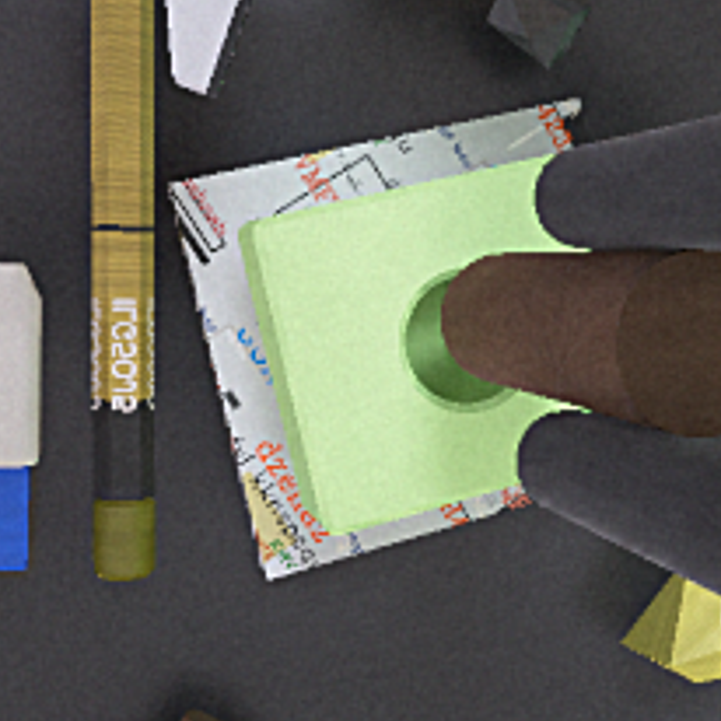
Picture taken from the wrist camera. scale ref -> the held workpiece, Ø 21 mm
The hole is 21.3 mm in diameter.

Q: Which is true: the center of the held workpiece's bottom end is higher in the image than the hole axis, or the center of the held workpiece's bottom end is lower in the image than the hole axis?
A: Higher
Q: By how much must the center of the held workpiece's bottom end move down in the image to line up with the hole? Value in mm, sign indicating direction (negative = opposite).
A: 4
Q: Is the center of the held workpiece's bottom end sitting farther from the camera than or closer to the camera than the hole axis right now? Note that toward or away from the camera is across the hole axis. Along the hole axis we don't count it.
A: Farther
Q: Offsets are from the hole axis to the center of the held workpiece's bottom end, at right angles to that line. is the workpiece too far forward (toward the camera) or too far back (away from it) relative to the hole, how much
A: too far back, 3 mm
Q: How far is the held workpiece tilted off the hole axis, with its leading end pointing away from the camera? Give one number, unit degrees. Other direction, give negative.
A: 0
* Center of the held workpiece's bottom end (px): [503, 318]
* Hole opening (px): [469, 340]
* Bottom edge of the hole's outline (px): [459, 403]
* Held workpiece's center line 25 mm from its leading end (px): [554, 324]
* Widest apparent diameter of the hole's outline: 129 px
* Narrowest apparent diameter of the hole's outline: 123 px
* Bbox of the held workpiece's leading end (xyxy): [440, 253, 564, 382]
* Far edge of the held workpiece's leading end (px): [563, 328]
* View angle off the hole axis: 16°
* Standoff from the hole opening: 7 mm
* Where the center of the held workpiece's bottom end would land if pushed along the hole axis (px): [490, 316]
